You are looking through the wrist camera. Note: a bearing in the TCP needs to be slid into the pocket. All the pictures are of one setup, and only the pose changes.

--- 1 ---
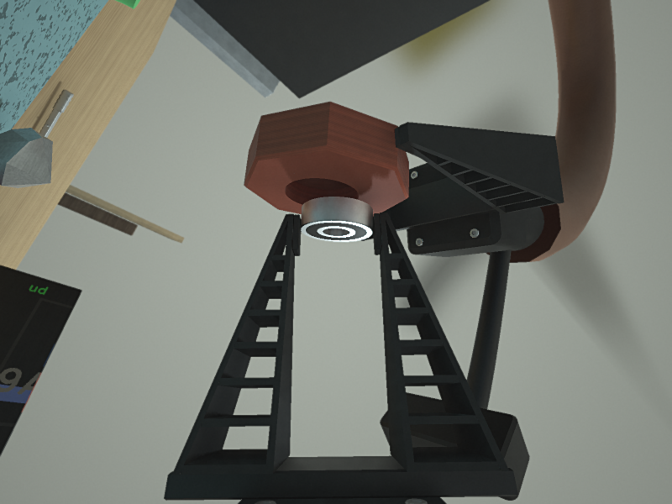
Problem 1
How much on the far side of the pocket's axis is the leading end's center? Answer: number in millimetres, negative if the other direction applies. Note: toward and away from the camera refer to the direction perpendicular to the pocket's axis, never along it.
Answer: 3.4

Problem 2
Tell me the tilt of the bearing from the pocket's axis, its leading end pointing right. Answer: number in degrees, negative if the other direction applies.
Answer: -1

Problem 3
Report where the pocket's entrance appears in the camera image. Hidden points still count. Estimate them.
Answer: (321, 195)

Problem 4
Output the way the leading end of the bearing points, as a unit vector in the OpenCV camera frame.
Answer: [0.04, -0.97, 0.23]

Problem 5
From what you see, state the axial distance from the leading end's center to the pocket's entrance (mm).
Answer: 4.8 mm

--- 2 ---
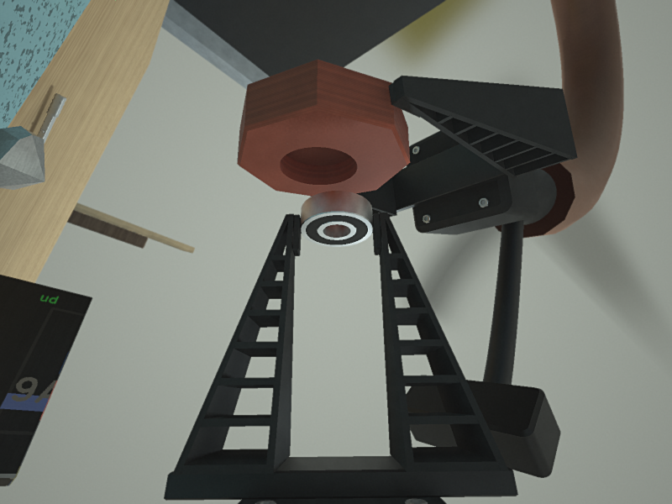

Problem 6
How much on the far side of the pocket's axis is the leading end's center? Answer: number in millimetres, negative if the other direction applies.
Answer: 11.7

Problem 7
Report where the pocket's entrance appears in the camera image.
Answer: (318, 168)

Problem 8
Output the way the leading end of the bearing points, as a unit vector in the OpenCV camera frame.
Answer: [-0.01, -0.91, 0.42]

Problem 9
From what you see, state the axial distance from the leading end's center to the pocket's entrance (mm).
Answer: 12.9 mm
